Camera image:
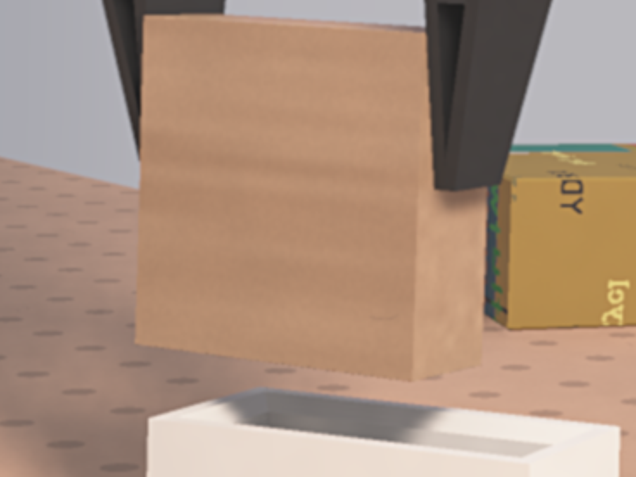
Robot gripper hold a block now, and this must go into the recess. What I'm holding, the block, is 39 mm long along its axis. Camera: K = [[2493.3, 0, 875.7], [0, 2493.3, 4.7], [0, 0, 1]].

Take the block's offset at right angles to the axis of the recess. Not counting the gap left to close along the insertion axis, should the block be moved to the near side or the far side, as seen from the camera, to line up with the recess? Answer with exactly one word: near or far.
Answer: near
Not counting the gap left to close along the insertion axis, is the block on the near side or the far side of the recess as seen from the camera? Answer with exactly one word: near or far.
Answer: far
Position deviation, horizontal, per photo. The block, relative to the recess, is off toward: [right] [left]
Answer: Left
